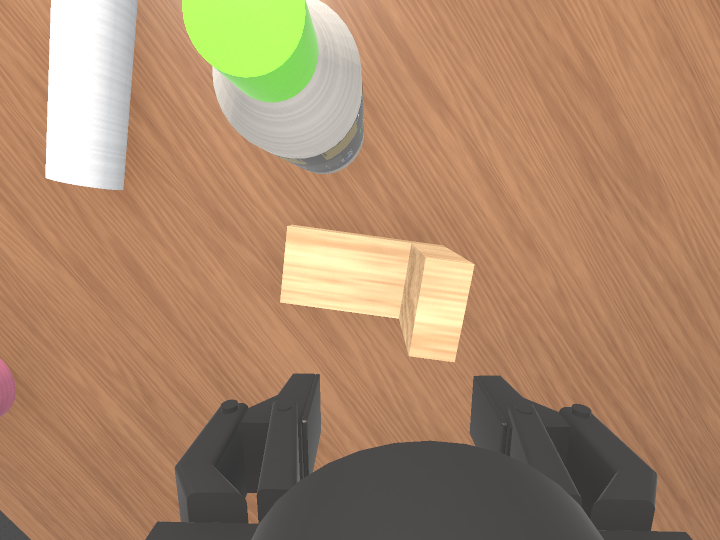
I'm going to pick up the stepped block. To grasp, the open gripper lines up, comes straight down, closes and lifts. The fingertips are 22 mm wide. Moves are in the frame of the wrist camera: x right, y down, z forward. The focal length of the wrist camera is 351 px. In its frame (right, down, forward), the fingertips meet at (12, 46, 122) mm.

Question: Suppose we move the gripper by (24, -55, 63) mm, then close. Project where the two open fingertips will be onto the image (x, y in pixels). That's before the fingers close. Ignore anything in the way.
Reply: (380, 252) and (479, 253)

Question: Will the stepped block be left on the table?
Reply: No

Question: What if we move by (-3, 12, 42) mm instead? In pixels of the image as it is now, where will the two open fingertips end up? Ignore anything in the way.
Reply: (324, 394) and (436, 396)

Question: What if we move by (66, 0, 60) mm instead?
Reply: (460, 359) and (562, 360)
